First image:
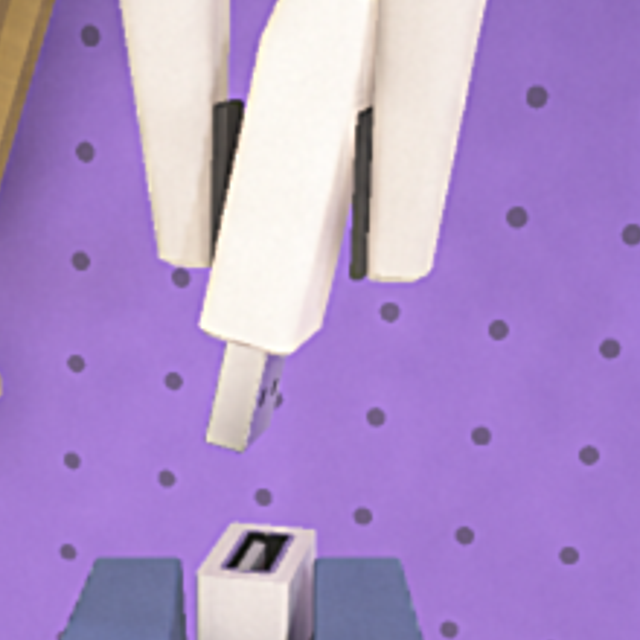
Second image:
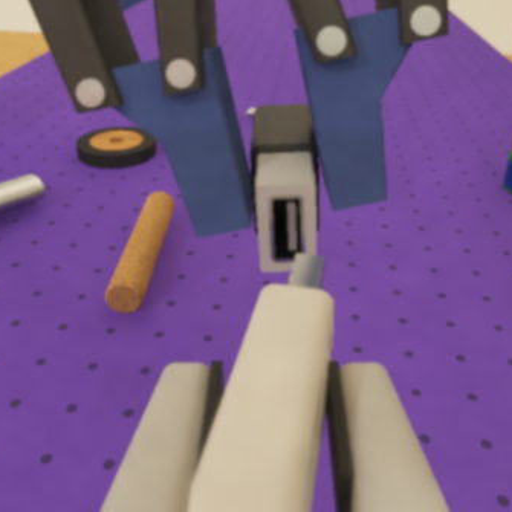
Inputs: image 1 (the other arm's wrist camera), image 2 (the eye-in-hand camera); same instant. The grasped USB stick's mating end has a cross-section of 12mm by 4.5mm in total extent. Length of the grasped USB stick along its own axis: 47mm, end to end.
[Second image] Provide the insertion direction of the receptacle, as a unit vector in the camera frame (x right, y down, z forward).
[0.00, -0.41, 0.91]
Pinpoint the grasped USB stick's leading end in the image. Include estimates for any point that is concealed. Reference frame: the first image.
(237, 434)
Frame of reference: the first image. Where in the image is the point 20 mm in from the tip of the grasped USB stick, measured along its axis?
(278, 257)
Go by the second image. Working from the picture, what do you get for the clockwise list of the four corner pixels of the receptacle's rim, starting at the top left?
(271, 198), (300, 197), (301, 258), (274, 259)
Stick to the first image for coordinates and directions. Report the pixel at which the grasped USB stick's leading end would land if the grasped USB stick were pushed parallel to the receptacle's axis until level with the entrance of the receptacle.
(235, 540)
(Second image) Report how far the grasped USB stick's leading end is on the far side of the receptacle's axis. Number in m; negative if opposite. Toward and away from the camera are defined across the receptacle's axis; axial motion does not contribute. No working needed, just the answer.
0.0028
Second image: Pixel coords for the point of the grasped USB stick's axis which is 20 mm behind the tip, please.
(286, 382)
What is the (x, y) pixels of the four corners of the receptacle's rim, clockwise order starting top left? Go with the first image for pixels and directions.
(249, 531), (290, 535), (269, 572), (224, 568)
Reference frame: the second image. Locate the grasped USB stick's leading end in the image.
(309, 285)
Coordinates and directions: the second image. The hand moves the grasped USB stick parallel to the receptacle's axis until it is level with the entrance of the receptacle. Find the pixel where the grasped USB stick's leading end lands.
(305, 242)
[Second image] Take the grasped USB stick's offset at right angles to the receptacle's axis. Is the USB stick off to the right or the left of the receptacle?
It's off to the right.
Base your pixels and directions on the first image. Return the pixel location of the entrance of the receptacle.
(258, 551)
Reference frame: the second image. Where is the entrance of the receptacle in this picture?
(287, 229)
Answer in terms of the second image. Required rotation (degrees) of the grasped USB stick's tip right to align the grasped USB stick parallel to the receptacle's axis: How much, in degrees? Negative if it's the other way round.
-12
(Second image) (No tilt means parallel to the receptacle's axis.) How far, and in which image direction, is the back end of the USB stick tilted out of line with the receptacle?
12° to the left
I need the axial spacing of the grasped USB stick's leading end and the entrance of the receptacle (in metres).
0.0124
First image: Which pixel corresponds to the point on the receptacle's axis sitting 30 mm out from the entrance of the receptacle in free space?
(265, 280)
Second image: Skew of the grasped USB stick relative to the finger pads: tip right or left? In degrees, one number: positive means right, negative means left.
12
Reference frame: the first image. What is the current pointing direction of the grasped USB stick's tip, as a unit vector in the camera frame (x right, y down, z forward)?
[-0.24, 0.89, 0.39]
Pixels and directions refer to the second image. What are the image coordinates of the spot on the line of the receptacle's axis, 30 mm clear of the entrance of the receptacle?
(291, 353)
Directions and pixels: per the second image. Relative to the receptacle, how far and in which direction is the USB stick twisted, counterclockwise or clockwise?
It's twisted 2° clockwise.
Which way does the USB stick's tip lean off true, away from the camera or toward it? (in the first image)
Away
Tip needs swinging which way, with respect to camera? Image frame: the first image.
Toward the camera.
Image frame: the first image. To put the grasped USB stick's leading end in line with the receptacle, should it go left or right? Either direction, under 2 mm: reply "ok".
right
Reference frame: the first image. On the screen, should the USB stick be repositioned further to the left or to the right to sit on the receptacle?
It should be repositioned further to the right.
